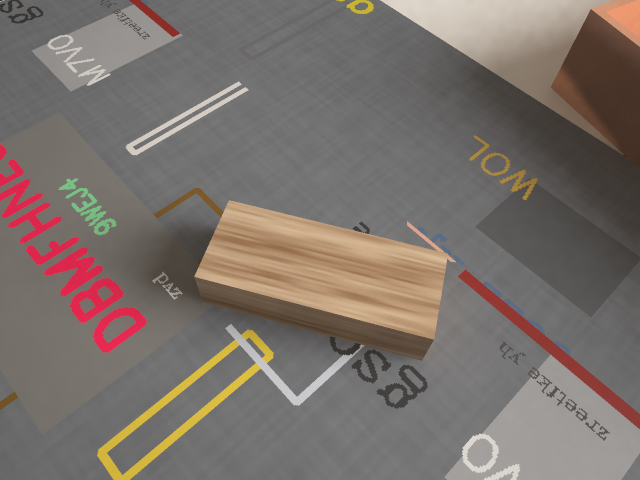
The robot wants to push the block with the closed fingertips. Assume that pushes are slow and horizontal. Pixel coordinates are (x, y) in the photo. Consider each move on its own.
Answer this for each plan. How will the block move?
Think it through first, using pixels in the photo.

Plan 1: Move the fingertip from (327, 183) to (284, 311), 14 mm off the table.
Center of mass: (323, 278)
Looking along the push, its line passes 8 mm right of the center of mass.
Pushing on the right turns it counterclockwise.
Answer: It slides, and turns counterclockwise by about 35° (seen from above).

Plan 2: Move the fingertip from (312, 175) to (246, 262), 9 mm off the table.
Center of mass: (323, 278)
Looking along the push, its line passes 26 mm right of the center of mass.
Pushing on the right turns it counterclockwise.
Answer: It slides, and turns counterclockwise by about 25° (seen from above).

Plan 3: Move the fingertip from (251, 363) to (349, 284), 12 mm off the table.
Center of mass: (323, 278)
Looking along the push, its line passes 9 mm right of the center of mass.
Pushing on the right turns it counterclockwise.
Answer: It slides, and turns counterclockwise by about 20° (seen from above).
